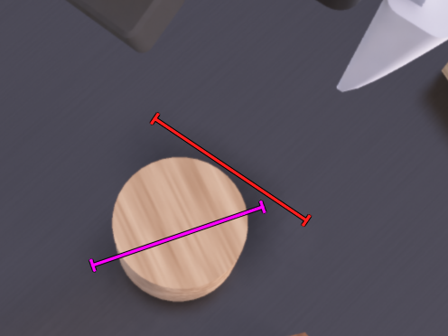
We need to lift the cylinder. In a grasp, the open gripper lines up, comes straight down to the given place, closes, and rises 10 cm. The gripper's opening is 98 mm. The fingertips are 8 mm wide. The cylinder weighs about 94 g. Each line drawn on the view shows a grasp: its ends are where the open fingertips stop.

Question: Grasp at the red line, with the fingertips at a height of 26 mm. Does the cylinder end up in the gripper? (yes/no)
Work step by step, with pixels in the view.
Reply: Open fingertips: [154, 118] and [306, 220]
Way in: clear.
Between the pads: nothing. They close 5 mm to the side of it.
Answer: no
